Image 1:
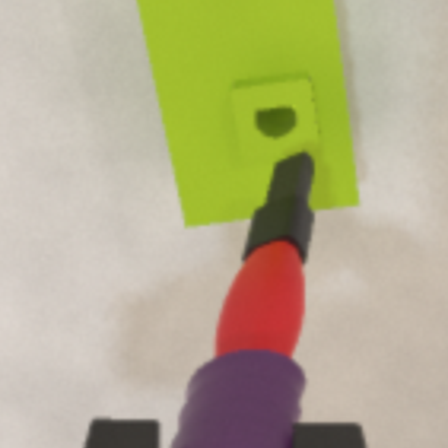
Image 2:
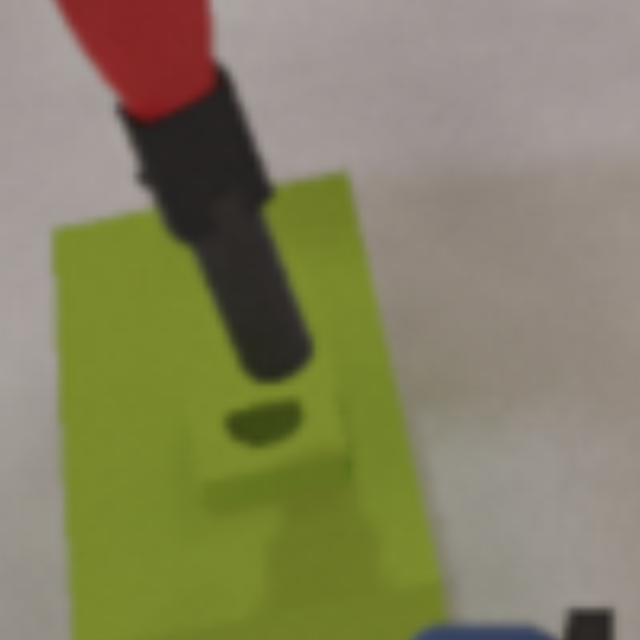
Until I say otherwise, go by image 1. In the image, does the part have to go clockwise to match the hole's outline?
Yes.

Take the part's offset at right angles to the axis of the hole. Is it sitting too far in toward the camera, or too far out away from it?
Too far out away from it

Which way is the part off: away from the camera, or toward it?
away

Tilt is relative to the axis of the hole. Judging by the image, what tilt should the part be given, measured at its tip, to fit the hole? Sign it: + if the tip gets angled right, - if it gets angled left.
-8.0°

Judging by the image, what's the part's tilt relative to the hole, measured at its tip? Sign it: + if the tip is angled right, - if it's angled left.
8.0°

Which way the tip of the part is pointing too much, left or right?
It points too much to the right.

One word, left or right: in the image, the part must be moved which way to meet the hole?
left

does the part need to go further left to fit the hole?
yes

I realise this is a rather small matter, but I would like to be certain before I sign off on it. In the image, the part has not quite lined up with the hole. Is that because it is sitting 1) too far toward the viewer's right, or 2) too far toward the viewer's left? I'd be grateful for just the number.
1
